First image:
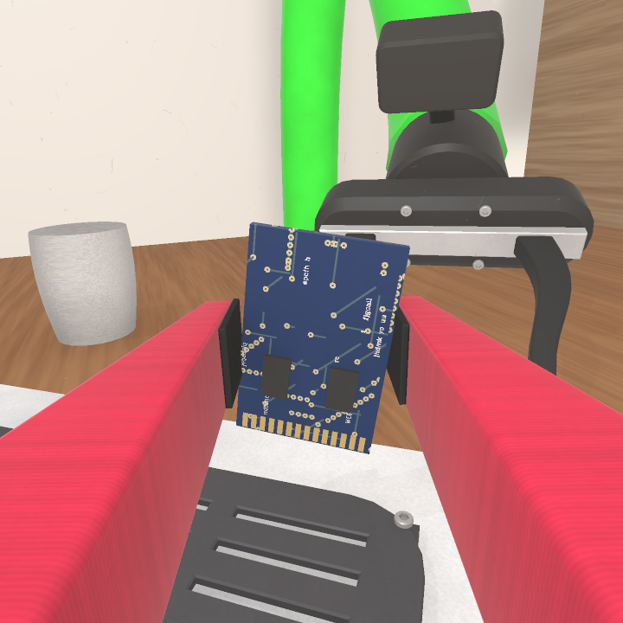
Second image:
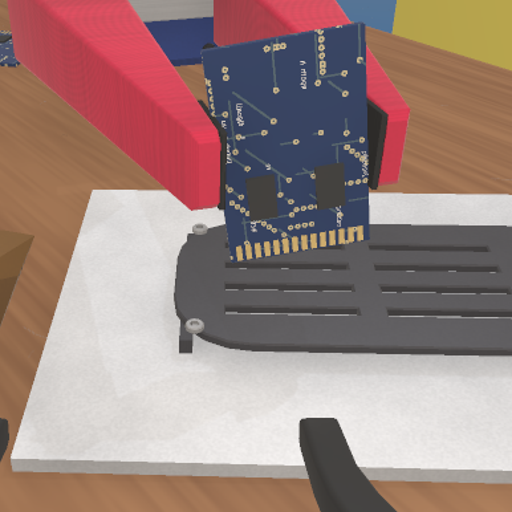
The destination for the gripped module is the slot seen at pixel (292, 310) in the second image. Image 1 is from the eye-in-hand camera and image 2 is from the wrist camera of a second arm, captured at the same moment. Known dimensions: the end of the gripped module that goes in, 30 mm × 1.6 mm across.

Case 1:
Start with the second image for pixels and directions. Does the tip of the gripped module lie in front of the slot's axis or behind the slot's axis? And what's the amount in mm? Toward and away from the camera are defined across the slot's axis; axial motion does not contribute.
5 mm in front
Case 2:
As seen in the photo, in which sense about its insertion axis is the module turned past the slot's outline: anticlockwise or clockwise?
anticlockwise
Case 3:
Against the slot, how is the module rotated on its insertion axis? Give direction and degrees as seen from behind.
Anticlockwise 6°
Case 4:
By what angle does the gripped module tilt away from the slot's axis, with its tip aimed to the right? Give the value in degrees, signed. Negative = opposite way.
+8
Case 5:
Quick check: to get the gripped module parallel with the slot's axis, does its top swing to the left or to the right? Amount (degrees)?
8° right
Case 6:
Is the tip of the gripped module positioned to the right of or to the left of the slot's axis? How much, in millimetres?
1 mm right
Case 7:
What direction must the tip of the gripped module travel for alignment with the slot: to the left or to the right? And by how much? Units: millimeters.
1 mm left
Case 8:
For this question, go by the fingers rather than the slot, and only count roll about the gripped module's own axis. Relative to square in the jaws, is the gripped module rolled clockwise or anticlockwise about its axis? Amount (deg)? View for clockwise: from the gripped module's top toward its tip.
11° clockwise
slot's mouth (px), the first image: (297, 524)
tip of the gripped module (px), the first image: (301, 438)
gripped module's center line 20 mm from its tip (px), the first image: (312, 357)
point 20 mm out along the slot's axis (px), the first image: (294, 449)
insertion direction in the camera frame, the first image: [0.03, 0.95, 0.31]
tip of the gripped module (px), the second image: (299, 250)
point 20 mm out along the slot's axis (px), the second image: (298, 237)
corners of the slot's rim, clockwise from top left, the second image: (225, 305), (357, 307), (359, 314), (225, 312)
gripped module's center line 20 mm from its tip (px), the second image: (292, 166)
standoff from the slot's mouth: 20 mm
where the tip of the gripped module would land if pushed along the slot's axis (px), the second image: (293, 322)
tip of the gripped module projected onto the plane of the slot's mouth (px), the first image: (304, 509)
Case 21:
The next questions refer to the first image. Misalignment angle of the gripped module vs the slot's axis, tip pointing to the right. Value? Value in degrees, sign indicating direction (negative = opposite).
-8
